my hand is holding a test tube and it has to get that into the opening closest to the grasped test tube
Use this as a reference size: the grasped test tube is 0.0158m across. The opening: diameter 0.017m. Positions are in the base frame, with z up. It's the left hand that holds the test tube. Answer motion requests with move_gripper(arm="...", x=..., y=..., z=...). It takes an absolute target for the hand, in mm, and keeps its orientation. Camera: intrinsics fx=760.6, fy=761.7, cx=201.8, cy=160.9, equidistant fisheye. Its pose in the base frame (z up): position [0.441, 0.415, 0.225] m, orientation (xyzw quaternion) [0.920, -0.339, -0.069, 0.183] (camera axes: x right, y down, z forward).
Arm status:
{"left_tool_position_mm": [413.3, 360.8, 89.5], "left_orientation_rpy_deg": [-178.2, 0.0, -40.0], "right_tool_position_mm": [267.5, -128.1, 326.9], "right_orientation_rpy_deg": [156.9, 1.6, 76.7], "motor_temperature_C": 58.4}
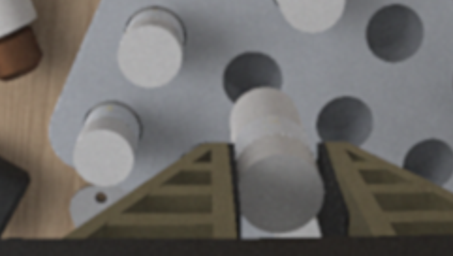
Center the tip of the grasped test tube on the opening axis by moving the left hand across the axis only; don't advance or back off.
move_gripper(arm="left", x=411.4, y=359.1, z=89.5)
